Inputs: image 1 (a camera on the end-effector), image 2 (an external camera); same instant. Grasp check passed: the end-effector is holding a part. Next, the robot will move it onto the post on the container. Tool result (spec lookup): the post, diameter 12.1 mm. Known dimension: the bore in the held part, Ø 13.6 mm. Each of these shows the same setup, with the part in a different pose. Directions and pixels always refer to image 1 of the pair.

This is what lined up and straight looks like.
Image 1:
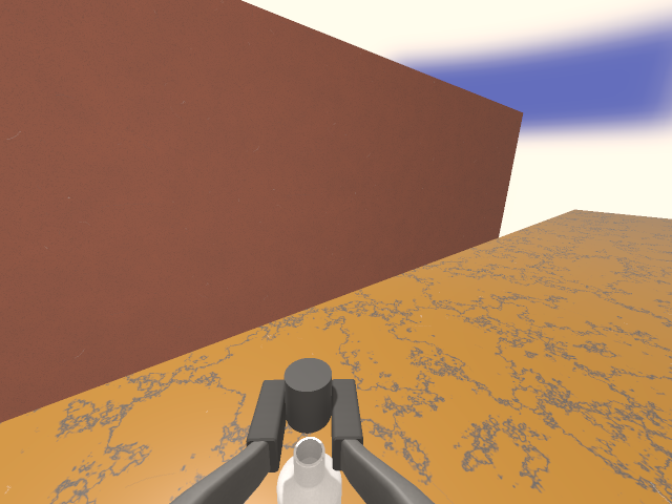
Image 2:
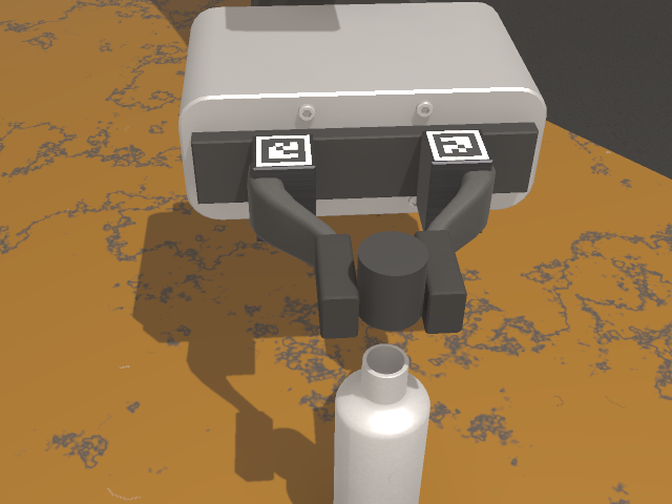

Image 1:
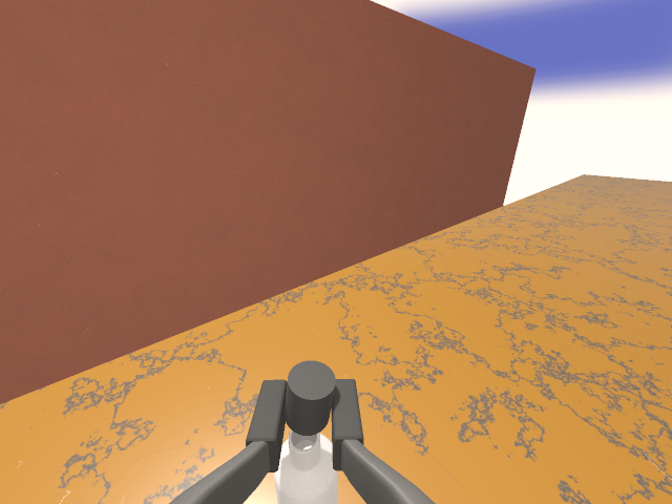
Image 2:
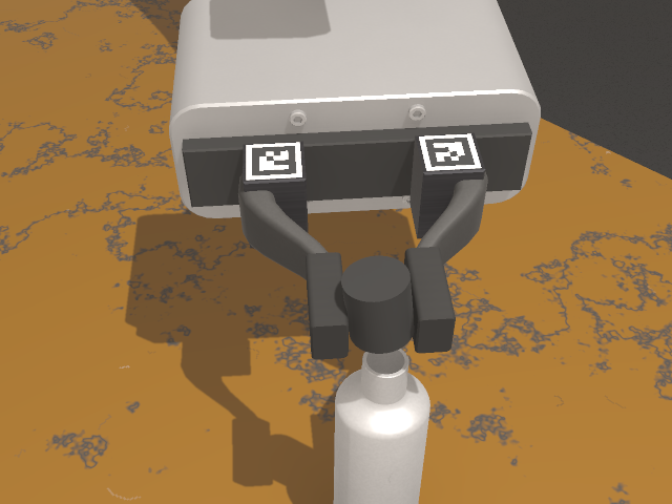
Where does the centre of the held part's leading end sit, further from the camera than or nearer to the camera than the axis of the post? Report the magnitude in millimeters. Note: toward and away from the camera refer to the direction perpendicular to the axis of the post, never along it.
Further, 0.4 mm
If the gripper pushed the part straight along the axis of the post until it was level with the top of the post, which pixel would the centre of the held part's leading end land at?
(308,434)

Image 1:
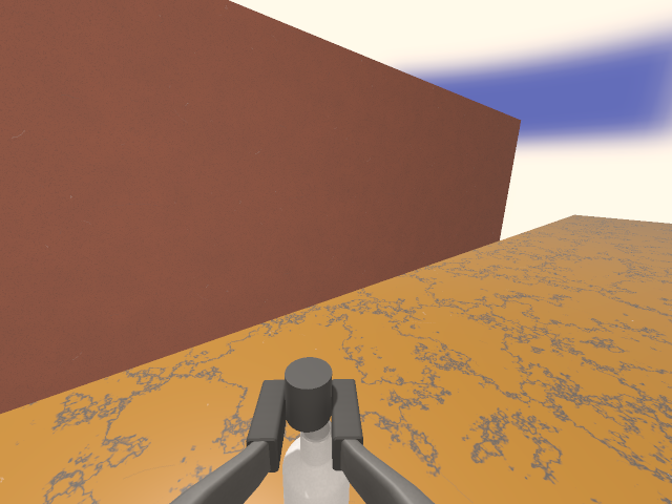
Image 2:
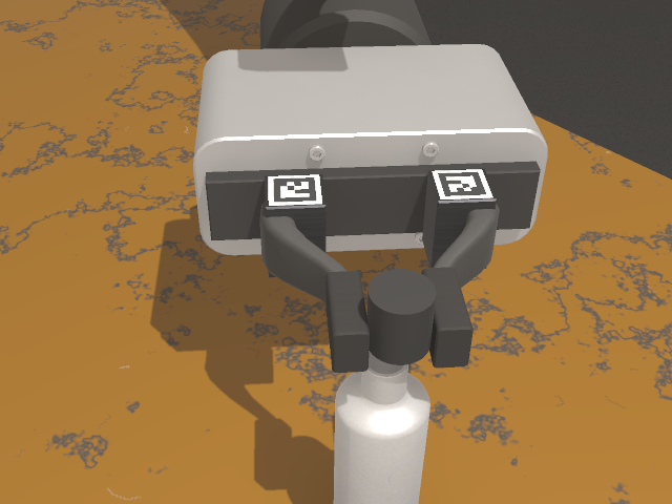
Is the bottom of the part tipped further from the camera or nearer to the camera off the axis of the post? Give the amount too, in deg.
0 degrees
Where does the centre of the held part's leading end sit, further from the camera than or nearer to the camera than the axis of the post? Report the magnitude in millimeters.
Further, 0.4 mm
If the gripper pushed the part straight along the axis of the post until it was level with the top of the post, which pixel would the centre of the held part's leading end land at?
(308,427)

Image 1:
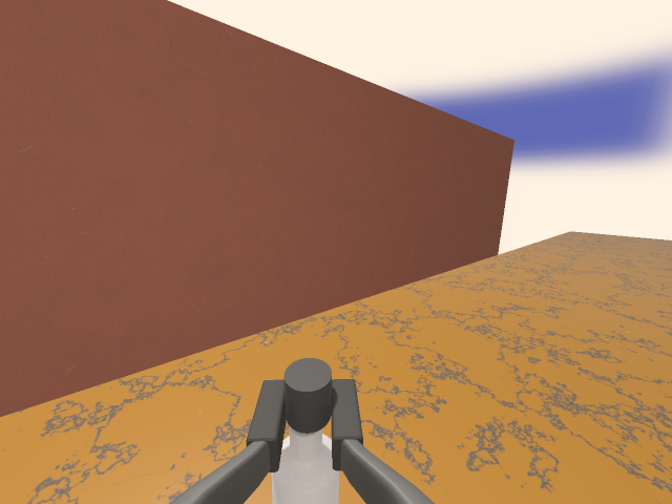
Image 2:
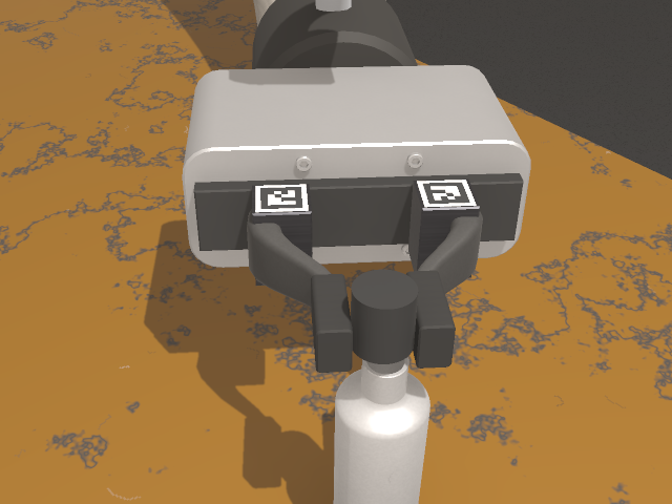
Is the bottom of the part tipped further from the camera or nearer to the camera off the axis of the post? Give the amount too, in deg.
Further, 5 degrees
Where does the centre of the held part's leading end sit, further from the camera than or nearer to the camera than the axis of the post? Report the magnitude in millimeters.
Nearer, 1.1 mm
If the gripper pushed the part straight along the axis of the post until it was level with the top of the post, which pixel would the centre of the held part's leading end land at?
(308,425)

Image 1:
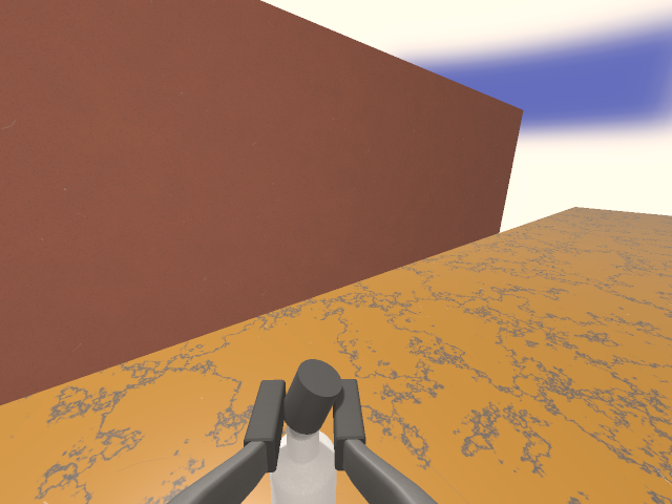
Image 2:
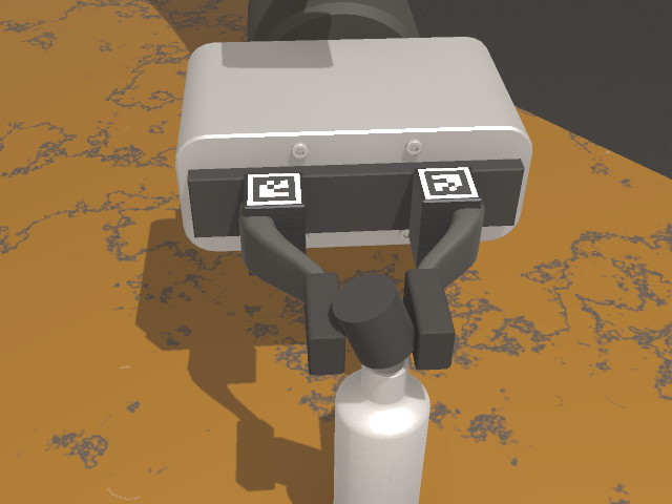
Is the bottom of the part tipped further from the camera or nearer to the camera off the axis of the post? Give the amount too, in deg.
Further, 4 degrees
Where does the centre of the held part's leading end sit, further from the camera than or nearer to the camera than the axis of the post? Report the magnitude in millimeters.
Further, 0.2 mm
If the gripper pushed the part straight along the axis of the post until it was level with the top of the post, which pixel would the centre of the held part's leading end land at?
(302,425)

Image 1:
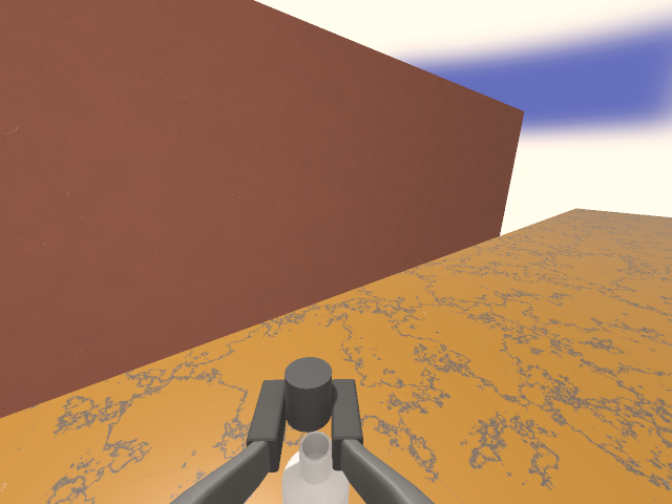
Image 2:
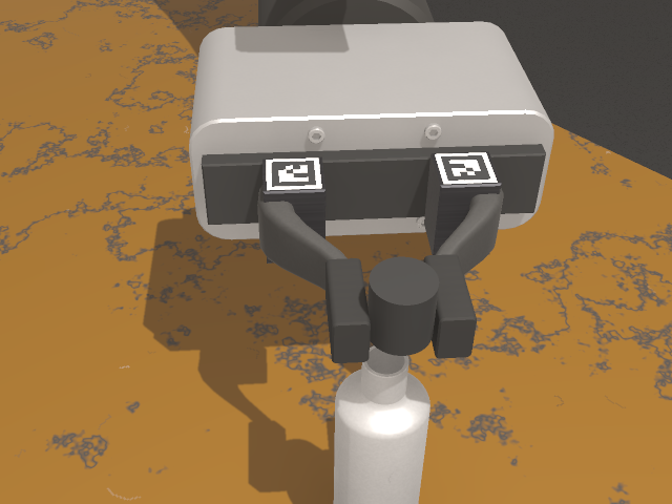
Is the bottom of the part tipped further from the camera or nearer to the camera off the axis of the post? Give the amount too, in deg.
Nearer, 2 degrees
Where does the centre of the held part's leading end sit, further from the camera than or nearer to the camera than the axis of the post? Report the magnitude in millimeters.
Further, 2.6 mm
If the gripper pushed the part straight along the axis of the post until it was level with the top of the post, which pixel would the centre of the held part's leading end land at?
(309,439)
